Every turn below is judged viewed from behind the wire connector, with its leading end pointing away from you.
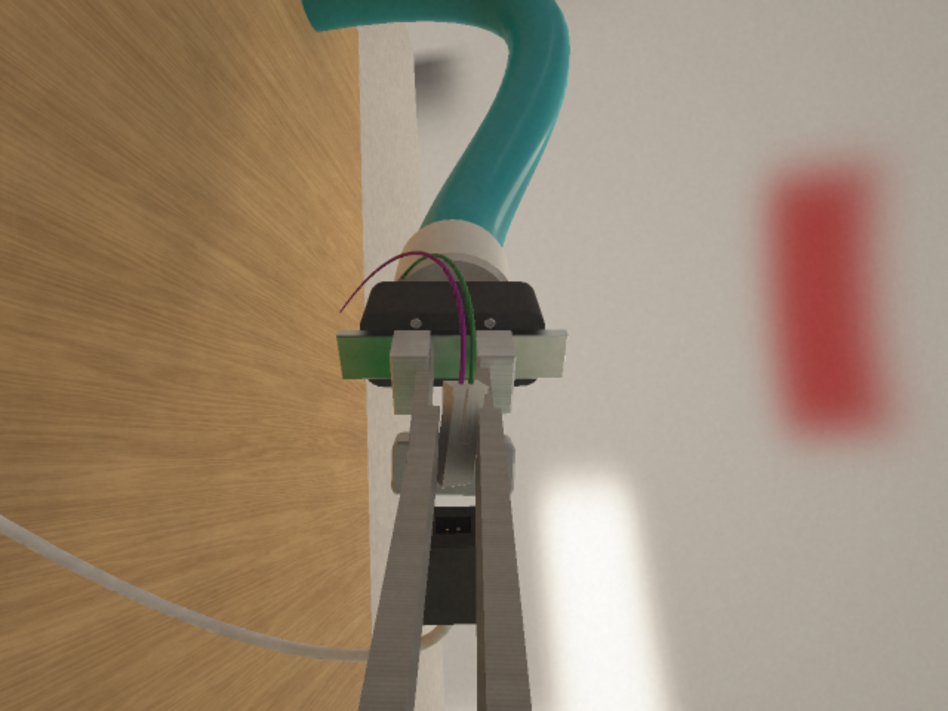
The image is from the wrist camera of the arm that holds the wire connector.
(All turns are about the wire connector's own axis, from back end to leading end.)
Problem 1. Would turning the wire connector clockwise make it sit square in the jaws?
yes
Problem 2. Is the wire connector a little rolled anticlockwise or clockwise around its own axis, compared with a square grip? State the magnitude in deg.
anticlockwise, 28 deg
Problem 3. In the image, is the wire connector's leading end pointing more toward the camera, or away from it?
away
